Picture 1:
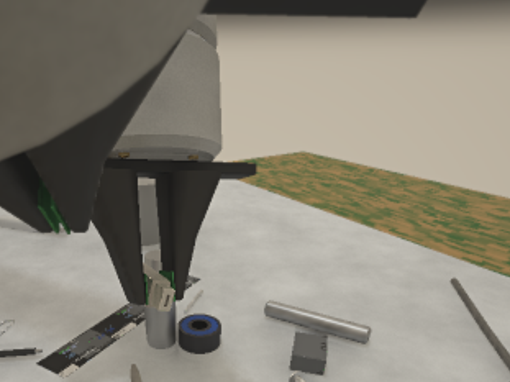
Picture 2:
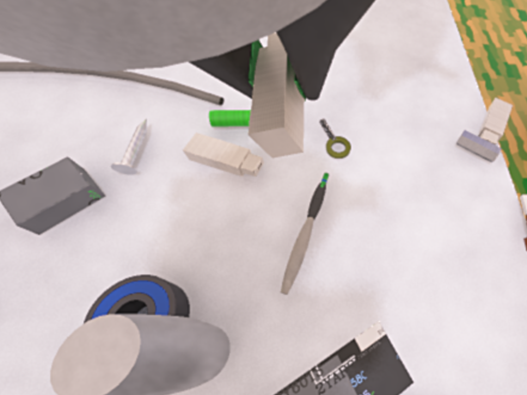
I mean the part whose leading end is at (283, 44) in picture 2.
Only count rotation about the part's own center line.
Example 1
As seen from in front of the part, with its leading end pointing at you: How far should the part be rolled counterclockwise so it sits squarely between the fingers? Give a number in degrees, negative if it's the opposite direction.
13

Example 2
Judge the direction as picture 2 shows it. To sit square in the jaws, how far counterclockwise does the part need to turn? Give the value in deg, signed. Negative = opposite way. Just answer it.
-13

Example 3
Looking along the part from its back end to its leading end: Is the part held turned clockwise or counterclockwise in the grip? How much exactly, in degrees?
Counterclockwise, 13°
